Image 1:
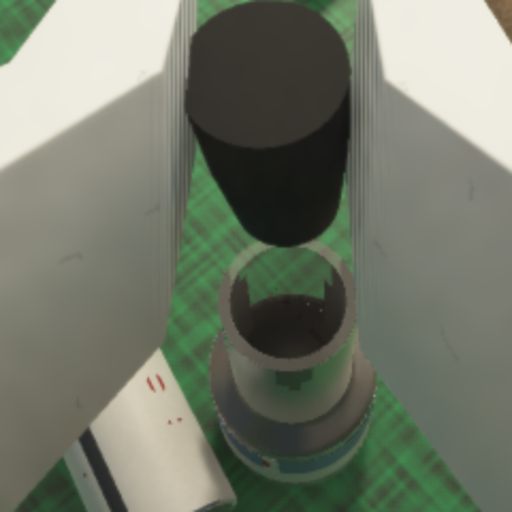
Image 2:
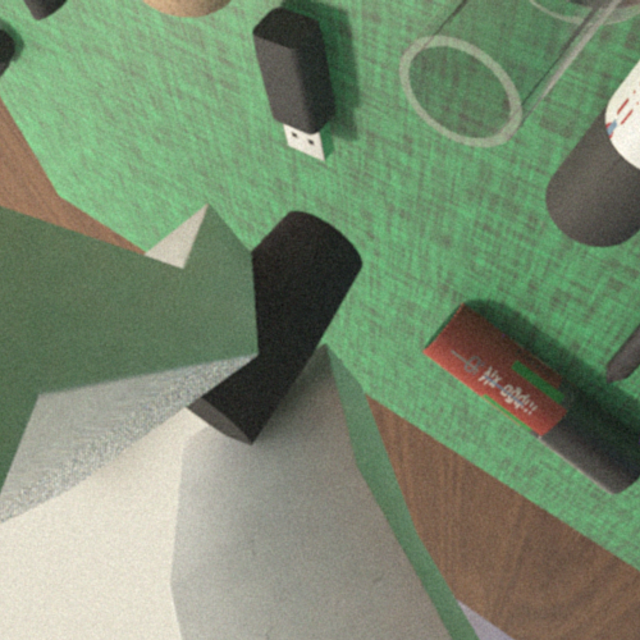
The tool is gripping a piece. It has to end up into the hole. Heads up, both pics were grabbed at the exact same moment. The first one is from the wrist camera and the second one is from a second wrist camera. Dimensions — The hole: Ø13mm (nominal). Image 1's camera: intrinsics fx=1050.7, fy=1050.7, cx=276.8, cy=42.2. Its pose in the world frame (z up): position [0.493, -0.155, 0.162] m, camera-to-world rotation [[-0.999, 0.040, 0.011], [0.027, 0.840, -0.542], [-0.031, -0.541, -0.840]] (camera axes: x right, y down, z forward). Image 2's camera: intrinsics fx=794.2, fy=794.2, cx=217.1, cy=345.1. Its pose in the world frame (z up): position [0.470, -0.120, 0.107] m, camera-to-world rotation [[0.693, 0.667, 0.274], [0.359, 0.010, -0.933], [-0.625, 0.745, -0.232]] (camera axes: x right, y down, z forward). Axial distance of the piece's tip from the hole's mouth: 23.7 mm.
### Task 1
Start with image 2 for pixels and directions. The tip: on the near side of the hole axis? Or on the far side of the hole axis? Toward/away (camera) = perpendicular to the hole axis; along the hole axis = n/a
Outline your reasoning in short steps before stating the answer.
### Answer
Image 2: tip at [323, 242], hole at [457, 94]
Image 1: tip at [286, 196], hole at [288, 300]
Let g be the gap along the axis, d the offset away from image 2's camera, and s the offset to the right in image 2
s ≈ -1.0 mm
In image 2 it looks 19.9 mm out along the axis: 0.8 g + 0.6 d = 19.9
In image 1 it looks 9.4 mm out along the axis: 0.33 g + 0.91 d - 0.26 s = 9.4
Solving: g = 23.8 mm, d = 1.4 mm
So: far side

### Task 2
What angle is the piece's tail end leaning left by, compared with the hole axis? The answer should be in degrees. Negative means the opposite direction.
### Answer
-3
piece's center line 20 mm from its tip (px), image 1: [266, 87]
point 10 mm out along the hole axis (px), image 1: [285, 268]
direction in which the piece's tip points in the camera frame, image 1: [0.09, 0.54, 0.83]
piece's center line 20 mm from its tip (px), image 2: [214, 388]
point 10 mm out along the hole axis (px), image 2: [407, 154]
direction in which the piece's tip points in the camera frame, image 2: [0.59, -0.78, 0.21]
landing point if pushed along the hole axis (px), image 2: [445, 95]
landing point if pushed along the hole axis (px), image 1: [291, 284]

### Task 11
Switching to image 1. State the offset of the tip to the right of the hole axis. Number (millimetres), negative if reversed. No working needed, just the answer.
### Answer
+0.5

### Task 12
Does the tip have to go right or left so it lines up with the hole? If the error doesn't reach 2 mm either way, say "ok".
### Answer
ok
